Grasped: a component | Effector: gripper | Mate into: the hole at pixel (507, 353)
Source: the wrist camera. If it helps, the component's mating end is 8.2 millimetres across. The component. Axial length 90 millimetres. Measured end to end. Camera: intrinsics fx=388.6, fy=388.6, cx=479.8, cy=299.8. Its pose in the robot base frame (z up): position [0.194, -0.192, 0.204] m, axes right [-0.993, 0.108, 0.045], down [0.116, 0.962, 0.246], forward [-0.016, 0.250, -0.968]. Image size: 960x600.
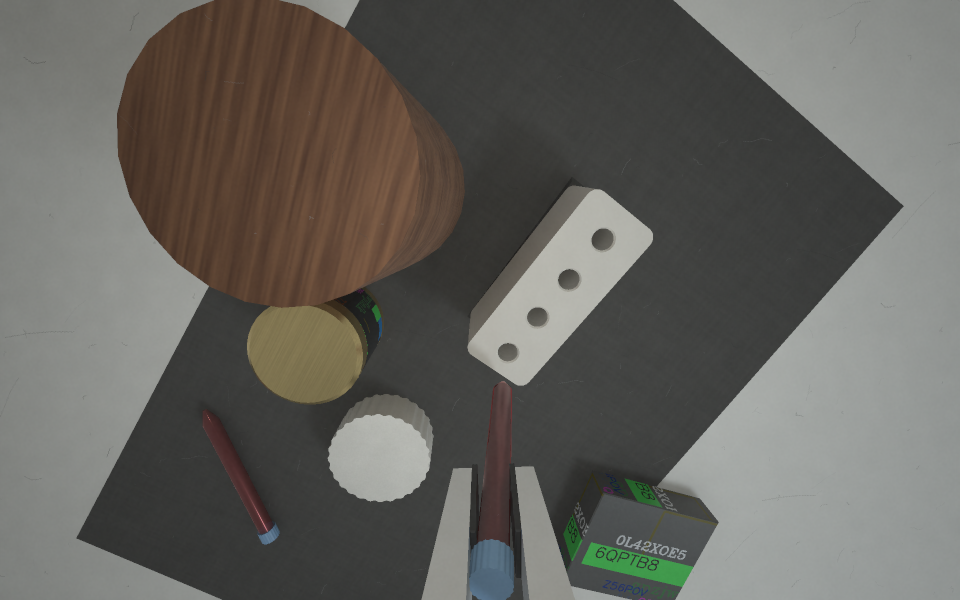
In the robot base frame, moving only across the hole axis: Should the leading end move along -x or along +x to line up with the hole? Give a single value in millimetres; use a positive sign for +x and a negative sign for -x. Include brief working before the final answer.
Move right ≈ 3.6 mm, along [-1.00, -0.01, 0.06]
Move to the far side ≈ -10.8 mm, along [-0.01, 1.00, -0.07]
x: 3.6 × -1.0 + -10.8 × -0.01 = -3.5 mm
Answer: -3.5
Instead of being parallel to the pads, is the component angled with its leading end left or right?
right
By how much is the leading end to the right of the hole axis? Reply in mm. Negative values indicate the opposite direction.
-3.6
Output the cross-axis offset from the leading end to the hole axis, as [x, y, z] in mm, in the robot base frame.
[-3.4, -10.9, 0.9]
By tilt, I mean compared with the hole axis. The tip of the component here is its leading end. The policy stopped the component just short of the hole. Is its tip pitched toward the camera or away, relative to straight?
Its tip is pitched away from the camera.
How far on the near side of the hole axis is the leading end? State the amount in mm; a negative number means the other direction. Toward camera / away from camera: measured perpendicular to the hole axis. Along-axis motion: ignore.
-10.8
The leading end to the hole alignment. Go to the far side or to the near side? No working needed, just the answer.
near side
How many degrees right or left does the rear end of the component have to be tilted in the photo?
4° right.
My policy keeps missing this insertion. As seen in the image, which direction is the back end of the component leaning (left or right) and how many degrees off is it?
Left, 4 degrees
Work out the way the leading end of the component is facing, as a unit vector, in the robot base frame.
[-0.13, -0.03, -0.99]
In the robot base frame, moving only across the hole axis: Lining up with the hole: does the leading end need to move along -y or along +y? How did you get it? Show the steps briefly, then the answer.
Move right ≈ 3.6 mm, along [-1.00, -0.01, 0.06]
Move to the far side ≈ -10.8 mm, along [-0.01, 1.00, -0.07]
y: 3.6 × -0.01 + -10.8 × 1.0 = -10.8 mm
Answer: -y
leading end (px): (502, 382)
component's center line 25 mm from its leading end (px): (500, 415)
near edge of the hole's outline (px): (506, 343)
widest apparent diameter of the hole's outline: 20 px
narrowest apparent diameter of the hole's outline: 18 px
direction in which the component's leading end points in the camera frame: [0.09, -0.29, 0.95]
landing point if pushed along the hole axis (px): (502, 375)
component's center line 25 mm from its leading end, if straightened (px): (506, 417)
